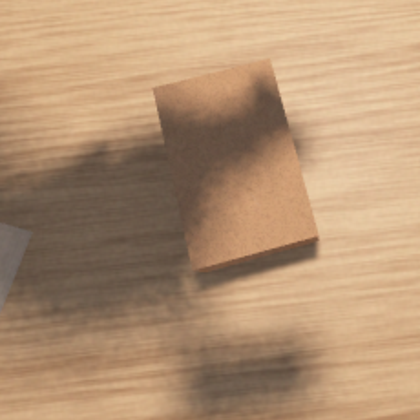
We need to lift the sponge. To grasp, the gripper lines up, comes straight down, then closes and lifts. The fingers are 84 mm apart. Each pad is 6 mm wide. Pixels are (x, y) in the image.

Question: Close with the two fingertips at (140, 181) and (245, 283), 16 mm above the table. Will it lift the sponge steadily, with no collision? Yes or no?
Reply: No
